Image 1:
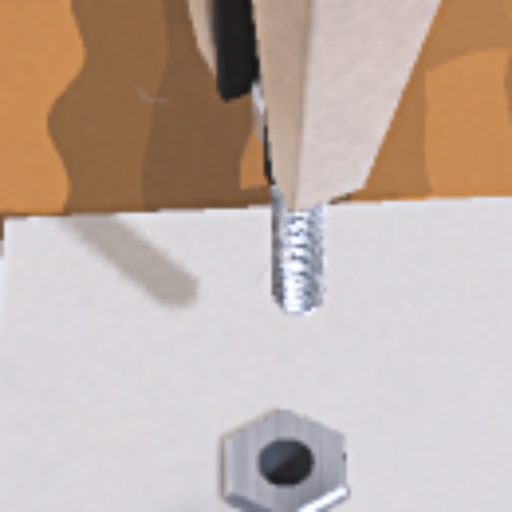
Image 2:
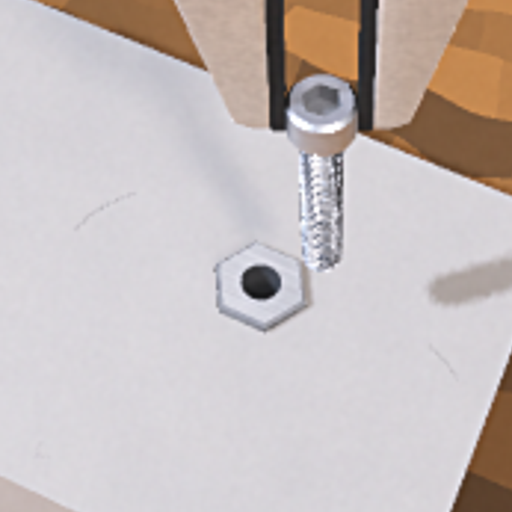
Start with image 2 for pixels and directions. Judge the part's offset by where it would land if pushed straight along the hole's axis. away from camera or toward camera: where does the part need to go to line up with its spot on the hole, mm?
away from camera, 3.2 mm
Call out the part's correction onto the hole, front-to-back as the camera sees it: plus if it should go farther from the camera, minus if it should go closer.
+3.2 mm
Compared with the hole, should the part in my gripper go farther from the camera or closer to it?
It should go farther from the camera.
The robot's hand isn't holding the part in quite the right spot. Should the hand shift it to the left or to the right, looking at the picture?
It should shift it to the left.
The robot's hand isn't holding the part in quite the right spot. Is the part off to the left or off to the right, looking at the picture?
It's off to the right.
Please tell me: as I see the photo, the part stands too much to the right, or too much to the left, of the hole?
Too much to the right
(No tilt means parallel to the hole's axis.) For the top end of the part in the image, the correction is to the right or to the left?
right
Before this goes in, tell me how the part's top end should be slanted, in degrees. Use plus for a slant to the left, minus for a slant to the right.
-6.2°
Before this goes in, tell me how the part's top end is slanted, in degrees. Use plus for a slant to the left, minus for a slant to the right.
+6.2°
